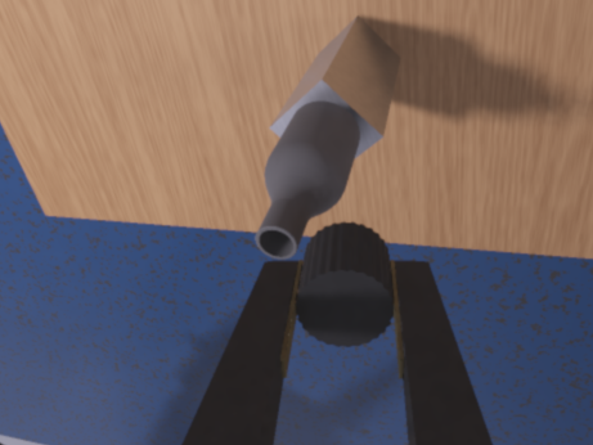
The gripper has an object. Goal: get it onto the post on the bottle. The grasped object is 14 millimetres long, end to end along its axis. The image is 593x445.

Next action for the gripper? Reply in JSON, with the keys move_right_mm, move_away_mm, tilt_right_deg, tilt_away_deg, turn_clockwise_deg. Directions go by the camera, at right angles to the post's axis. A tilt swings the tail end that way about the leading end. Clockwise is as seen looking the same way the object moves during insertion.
{"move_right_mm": -16.1, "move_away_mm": 9.1, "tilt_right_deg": -7, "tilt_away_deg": 10, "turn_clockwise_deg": 0}
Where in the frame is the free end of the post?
(276, 243)
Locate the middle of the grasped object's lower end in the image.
(347, 257)
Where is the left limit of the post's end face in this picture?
(255, 236)
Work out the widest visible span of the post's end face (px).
44
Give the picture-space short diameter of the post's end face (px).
30
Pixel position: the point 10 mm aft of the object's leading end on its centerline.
(345, 293)
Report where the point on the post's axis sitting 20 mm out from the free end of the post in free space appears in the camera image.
(242, 321)
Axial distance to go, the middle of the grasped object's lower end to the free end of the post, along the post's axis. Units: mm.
4.8 mm
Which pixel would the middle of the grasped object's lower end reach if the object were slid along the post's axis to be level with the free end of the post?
(351, 240)
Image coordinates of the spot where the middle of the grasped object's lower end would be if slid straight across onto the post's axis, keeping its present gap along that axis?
(269, 259)
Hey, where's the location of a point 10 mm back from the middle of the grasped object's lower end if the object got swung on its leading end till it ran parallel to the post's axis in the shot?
(337, 297)
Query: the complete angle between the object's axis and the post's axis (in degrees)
12
